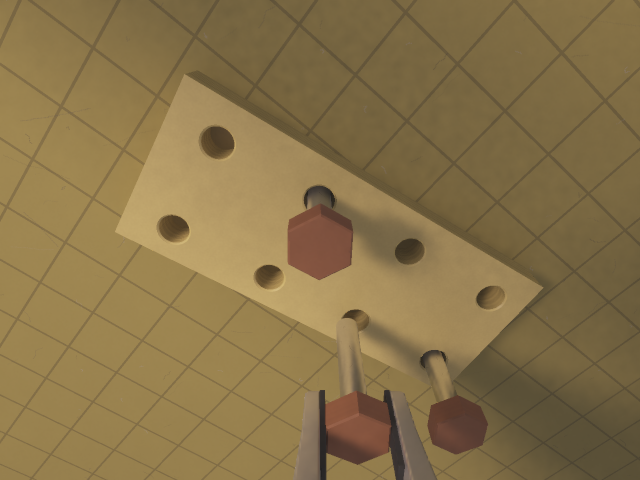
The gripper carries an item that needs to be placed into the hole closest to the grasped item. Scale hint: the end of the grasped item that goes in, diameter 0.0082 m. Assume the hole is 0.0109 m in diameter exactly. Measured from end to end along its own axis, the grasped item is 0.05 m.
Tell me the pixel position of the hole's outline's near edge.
[354, 310]
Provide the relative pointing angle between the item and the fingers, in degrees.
0.1
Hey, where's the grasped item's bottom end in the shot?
[346, 325]
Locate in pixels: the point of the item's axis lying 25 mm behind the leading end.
[351, 373]
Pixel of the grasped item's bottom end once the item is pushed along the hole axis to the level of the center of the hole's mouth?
[345, 314]
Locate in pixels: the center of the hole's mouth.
[355, 321]
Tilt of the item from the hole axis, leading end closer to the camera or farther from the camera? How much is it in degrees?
0.0°
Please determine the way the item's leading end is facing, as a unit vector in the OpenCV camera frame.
[0.00, -0.42, 0.91]
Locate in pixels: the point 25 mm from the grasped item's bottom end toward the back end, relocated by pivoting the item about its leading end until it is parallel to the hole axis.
[351, 373]
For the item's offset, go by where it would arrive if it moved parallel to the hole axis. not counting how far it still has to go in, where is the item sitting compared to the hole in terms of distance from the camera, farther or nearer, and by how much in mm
nearer, 4.1 mm
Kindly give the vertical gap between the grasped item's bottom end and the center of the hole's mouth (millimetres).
7.2
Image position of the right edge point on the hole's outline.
[369, 320]
